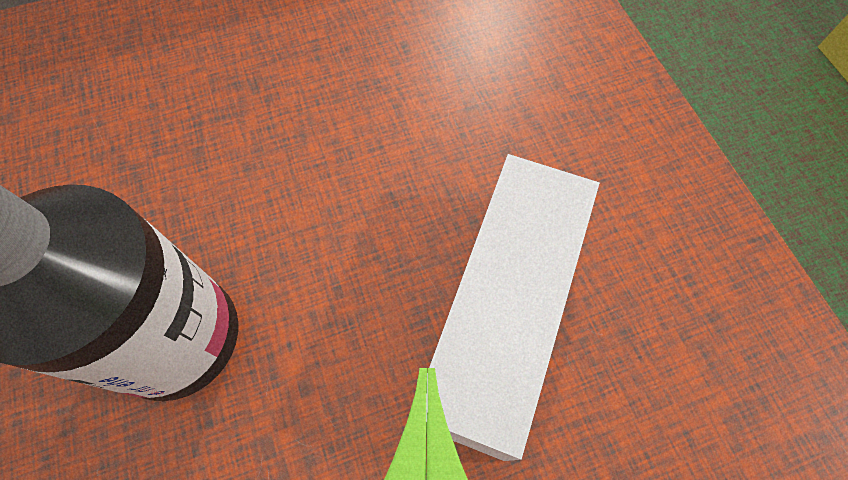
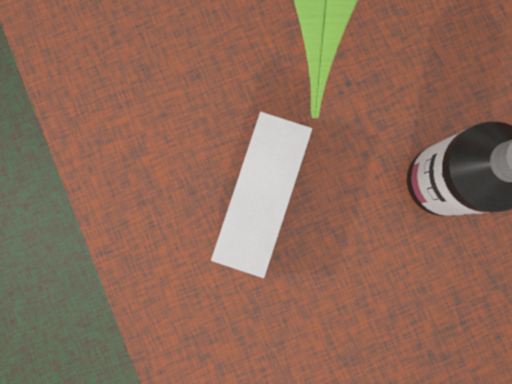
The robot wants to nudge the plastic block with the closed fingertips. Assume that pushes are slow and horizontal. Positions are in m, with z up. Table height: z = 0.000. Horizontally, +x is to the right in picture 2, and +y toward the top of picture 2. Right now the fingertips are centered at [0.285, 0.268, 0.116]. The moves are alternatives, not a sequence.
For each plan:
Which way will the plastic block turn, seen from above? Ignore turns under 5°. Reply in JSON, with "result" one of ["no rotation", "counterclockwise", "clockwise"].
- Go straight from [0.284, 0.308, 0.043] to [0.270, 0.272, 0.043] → {"result": "no rotation"}
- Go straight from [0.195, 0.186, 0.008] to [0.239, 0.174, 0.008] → {"result": "counterclockwise"}
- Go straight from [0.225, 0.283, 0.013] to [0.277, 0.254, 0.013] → {"result": "clockwise"}
